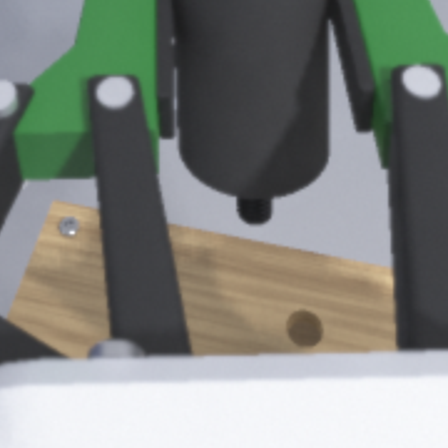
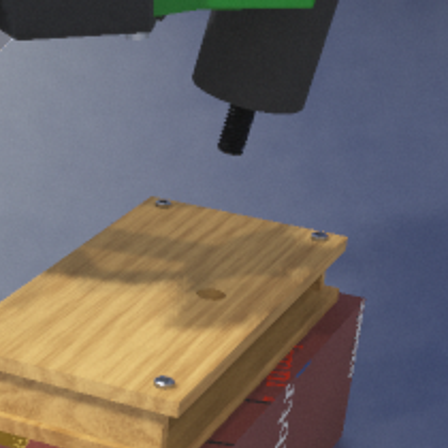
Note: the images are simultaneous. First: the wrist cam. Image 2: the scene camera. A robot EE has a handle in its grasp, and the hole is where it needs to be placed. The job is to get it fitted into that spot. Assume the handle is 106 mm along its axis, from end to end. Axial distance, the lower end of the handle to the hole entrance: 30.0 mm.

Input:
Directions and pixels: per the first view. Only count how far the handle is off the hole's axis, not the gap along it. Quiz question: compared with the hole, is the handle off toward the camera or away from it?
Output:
Toward it
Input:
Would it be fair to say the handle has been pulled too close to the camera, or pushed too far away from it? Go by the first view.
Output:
pulled
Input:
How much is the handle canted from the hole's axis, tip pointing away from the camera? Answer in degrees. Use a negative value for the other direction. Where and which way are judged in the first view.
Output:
-10
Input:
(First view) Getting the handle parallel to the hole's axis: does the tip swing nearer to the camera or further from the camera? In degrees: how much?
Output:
10 deg further
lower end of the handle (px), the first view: [254, 212]
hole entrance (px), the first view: [304, 328]
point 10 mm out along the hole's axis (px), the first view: [305, 290]
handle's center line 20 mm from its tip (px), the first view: [252, 106]
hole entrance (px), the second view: [211, 294]
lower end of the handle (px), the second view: [229, 150]
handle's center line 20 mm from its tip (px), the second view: [257, 61]
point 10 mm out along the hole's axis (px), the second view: [216, 251]
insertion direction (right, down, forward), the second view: [-0.04, 0.86, 0.51]
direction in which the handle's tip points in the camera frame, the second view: [-0.21, 0.82, 0.54]
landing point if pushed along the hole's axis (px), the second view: [214, 280]
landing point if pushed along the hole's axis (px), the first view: [256, 332]
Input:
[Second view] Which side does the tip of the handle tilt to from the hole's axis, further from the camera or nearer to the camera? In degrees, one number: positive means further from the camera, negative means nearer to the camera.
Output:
1
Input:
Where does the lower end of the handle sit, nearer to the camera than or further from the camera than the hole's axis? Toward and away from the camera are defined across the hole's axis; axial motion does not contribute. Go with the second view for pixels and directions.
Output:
further
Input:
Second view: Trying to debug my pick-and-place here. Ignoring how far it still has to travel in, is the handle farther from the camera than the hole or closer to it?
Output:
Farther
